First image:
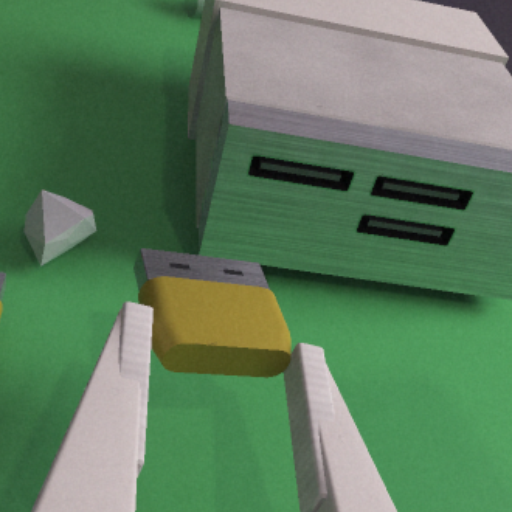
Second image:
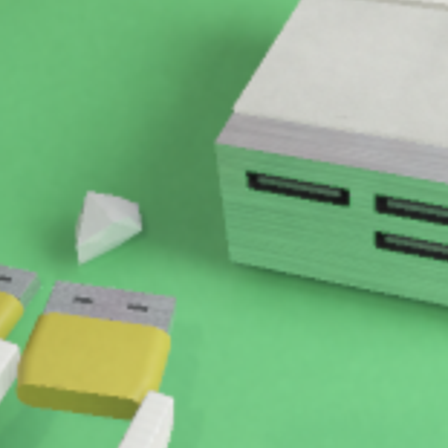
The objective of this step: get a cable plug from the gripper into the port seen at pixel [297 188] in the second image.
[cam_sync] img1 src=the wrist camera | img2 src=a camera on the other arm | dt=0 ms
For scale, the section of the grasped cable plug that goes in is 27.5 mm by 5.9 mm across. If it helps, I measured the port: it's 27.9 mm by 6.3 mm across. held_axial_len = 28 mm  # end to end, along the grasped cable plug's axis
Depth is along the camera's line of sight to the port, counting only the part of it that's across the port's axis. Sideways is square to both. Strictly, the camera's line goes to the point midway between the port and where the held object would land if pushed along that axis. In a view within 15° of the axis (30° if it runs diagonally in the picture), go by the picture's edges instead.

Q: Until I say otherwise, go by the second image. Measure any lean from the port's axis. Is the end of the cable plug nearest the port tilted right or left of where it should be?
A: left

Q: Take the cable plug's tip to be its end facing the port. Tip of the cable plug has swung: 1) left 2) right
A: 1

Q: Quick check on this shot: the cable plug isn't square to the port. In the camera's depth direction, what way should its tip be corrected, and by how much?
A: Toward the camera, 5.1°

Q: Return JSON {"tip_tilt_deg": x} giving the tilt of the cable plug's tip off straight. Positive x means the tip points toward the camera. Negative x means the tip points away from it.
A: {"tip_tilt_deg": -5.1}

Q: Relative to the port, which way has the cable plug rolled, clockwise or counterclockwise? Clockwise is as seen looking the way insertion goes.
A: Clockwise

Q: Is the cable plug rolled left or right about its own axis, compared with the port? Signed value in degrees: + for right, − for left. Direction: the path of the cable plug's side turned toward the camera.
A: 8.0

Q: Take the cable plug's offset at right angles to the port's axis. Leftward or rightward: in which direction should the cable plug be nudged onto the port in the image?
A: Rightward

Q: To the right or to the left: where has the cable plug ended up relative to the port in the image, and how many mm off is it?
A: To the left, 25.5 mm

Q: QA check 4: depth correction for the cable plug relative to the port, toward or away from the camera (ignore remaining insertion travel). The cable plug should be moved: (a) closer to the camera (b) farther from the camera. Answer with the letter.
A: a

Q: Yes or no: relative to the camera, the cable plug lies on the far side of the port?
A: Yes
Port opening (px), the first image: (301, 173)
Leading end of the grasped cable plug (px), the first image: (197, 265)
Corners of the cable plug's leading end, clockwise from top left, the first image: (140, 247), (260, 262), (250, 282), (132, 268)
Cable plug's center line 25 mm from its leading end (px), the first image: (224, 349)
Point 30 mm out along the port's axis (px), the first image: (314, 242)
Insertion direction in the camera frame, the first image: [-0.04, -0.65, 0.76]
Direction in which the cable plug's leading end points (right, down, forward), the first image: [-0.24, -0.67, 0.70]
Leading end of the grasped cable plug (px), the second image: (116, 296)
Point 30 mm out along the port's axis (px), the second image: (256, 273)
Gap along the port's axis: 45.3 mm
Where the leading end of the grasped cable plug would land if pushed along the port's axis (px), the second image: (196, 169)
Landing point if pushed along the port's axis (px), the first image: (197, 155)

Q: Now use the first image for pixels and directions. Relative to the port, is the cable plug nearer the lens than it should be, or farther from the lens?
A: Nearer

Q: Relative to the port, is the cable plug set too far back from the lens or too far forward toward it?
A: Too far forward toward the lens, 9.0 mm.
